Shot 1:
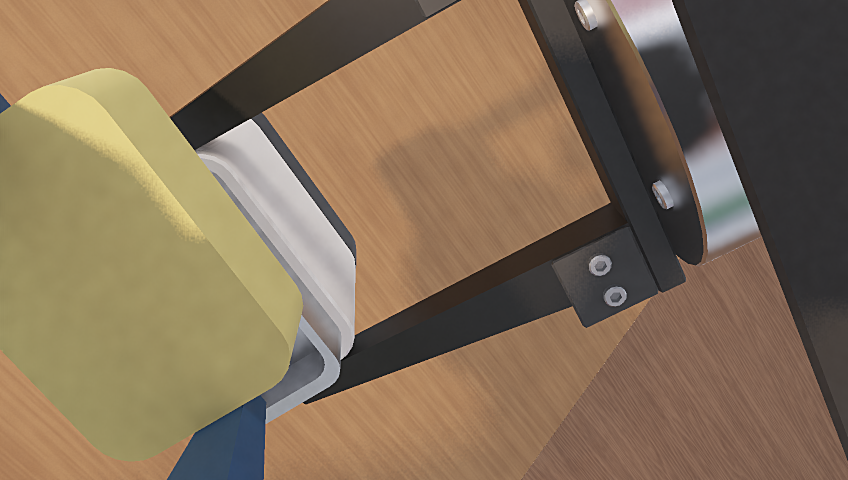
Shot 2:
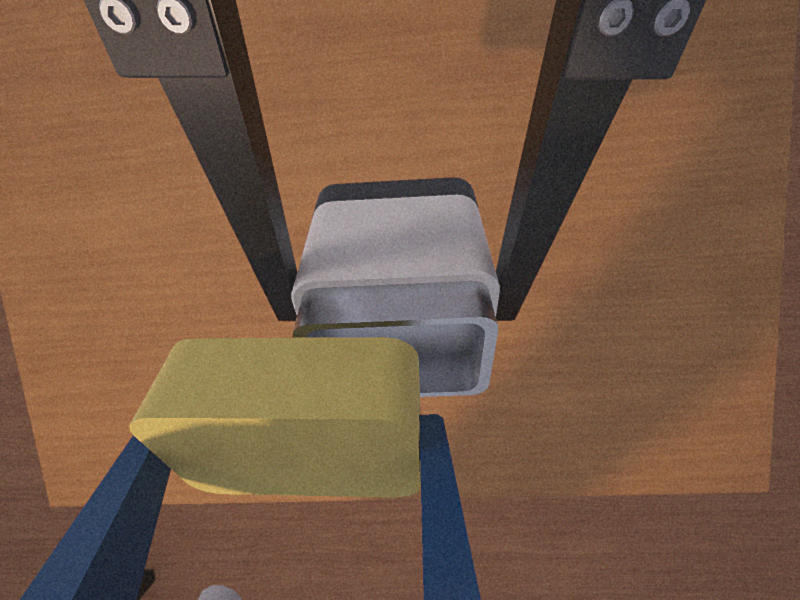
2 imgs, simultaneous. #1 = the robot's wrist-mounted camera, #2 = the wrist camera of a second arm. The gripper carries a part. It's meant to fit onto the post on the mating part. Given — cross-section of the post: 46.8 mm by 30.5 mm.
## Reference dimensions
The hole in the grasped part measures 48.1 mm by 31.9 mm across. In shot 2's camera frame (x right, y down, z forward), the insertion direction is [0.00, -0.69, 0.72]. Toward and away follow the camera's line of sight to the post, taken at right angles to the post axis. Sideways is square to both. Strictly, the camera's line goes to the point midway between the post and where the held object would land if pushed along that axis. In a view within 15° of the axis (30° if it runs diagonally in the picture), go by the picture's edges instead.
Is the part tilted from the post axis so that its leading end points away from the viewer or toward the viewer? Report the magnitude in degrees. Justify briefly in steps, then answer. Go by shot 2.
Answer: Leading end at [306, 386]
10 mm back along its center line: [296, 427]
If it were straight, that would be at [298, 427]
The difference has a component of 0.5 px away from the viewer
At about 2.42 px/mm, that's 0.5 / 2.42 = 0.2 mm
Its rear end leans asin(0.2 / 10) = 1° that way, so its leading end points toward the viewer
=> 1° toward
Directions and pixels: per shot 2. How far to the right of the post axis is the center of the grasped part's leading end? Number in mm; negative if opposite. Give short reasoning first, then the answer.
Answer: Leading end at [306, 386], post at [397, 363]
Gap along the axis ≈ 8.8 mm
Pushed straight on, it lands at [312, 355]
Its miss has a component of 85.4 px to the left
Scale that way ≈ 4.14 px/mm
Offset = 85.4 / 4.14 = 20.6 mm
=> -20.6
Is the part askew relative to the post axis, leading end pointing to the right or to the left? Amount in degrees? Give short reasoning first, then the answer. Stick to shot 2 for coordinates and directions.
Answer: Leading end at [306, 386]
10 mm back along its center line: [296, 427]
If it were straight, that would be at [298, 427]
The difference has a component of 1.9 px to the left
At about 4.94 px/mm, that's 1.9 / 4.94 = 0.4 mm
Its rear end leans asin(0.4 / 10) = 2° that way, so its leading end points to the right
=> 2° right
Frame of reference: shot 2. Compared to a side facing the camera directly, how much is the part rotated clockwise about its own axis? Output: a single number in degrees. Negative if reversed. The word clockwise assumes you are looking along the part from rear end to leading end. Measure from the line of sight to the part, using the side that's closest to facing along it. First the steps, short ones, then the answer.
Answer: Across its leading end, its midline runs from [197, 386] to [419, 386]
Square to the camera, that would run from [187, 363] to [414, 406]
So it's rolled about 20° anticlockwise
=> -20
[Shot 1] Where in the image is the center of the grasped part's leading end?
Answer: [139, 246]
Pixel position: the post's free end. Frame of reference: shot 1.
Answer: [207, 325]
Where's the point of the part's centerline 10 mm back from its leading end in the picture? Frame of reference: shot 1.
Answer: [117, 271]
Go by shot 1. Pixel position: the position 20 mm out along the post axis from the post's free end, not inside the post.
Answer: [182, 387]
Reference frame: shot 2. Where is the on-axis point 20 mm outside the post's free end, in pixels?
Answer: [397, 440]
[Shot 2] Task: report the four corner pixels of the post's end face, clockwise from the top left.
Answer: [287, 325], [500, 316], [487, 394], [315, 400]
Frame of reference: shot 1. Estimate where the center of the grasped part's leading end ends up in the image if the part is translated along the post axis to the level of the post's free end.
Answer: [153, 227]
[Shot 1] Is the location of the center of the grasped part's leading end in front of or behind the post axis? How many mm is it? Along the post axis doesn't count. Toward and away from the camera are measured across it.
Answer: 13.0 mm in front
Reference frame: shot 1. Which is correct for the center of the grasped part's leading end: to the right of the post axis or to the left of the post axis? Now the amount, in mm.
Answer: 16.1 mm left
